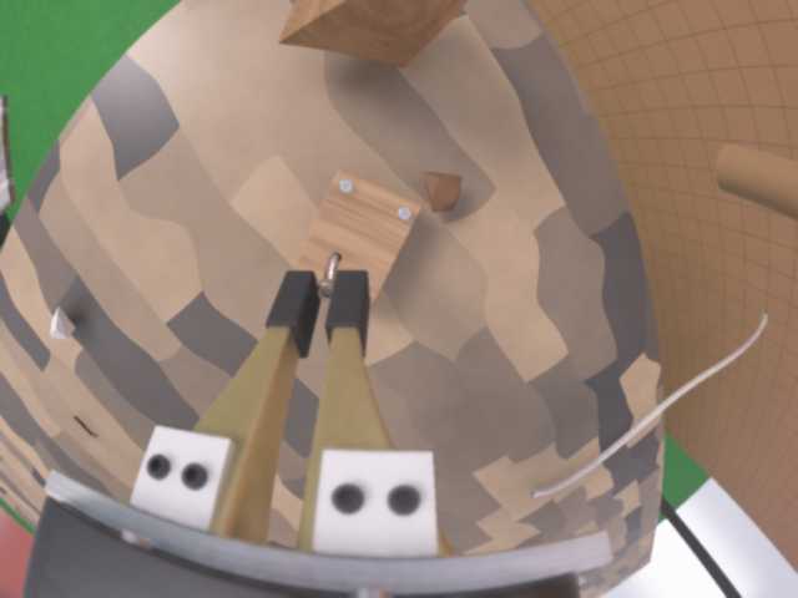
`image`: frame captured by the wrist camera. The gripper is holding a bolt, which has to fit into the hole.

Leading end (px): (333, 258)
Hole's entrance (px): (336, 258)
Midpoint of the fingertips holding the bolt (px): (328, 287)
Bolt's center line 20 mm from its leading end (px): (328, 287)
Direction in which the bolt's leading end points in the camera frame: [-0.10, -0.51, 0.85]

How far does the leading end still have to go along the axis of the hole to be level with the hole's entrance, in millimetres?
Can't tell exactly when looking along the axis: about 12 to 27 mm. A look from the side would help.
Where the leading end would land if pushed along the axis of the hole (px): (335, 247)
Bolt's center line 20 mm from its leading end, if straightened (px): (331, 275)

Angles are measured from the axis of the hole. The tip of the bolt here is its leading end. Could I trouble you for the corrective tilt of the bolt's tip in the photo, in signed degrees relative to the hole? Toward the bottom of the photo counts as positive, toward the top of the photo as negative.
+10°

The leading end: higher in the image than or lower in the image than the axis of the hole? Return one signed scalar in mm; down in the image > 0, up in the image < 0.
-4.7
